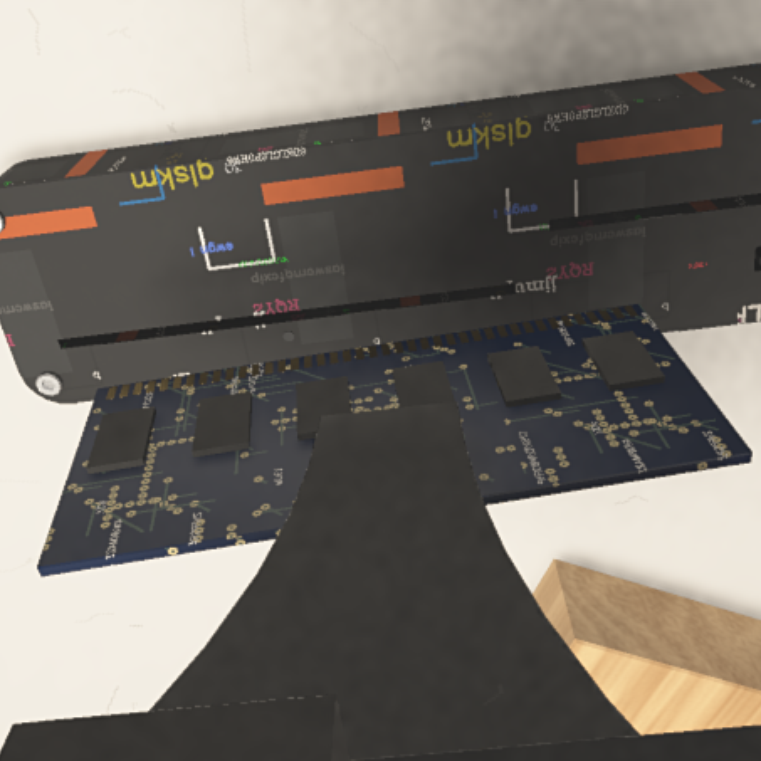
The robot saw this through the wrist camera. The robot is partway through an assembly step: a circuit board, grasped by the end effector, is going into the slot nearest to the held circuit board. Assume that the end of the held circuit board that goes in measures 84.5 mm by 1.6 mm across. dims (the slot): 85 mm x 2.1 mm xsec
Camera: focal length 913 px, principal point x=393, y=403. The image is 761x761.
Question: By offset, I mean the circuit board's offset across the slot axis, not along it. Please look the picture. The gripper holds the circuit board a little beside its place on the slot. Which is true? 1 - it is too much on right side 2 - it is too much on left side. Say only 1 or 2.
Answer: 1

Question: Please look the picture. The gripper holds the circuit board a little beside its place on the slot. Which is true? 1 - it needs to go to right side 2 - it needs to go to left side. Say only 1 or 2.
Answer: 2

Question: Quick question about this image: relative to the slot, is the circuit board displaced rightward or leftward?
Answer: It's displaced rightward.

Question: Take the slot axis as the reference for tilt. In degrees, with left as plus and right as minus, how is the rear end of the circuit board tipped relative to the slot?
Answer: -5°

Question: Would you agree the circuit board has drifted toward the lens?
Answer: Yes

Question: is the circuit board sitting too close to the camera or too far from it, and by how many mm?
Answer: too close to the camera, 9 mm
